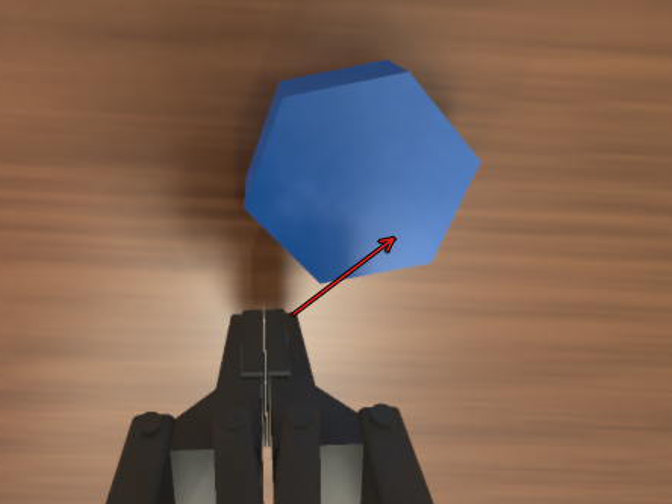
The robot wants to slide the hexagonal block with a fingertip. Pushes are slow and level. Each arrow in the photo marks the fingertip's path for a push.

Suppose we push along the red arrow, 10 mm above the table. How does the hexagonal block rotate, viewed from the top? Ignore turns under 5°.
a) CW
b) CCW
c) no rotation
b
